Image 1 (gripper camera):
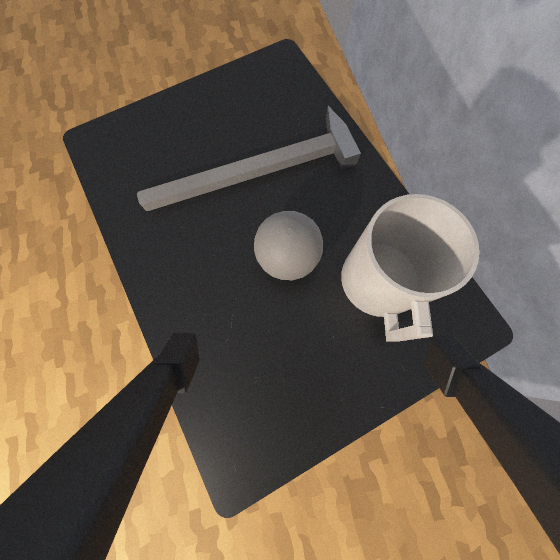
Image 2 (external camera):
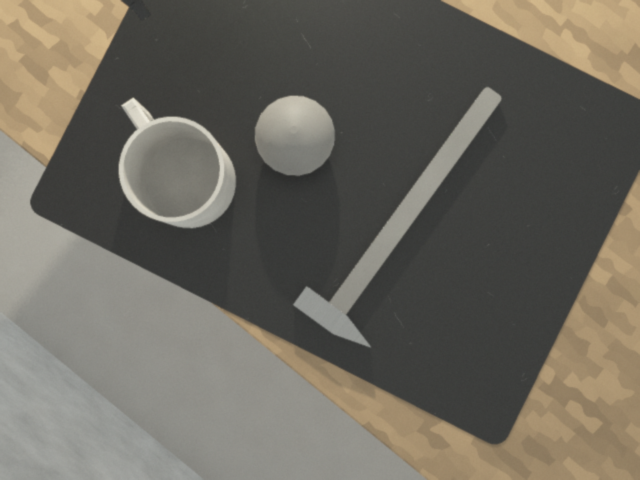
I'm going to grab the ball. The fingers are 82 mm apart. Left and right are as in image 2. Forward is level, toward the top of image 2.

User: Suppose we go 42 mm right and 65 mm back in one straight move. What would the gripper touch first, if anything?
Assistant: Nothing
